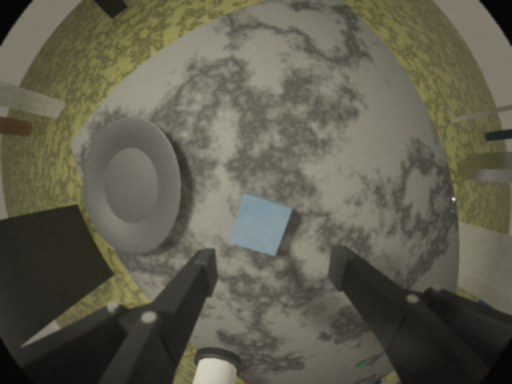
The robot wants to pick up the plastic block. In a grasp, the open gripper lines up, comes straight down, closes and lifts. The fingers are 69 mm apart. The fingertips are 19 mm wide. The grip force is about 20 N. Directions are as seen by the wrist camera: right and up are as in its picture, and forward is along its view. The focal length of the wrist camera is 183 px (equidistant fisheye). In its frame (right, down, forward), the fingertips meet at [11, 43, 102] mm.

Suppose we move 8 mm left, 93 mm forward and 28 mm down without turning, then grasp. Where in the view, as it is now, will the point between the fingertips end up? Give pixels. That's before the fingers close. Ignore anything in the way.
[258, 256]

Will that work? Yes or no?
No
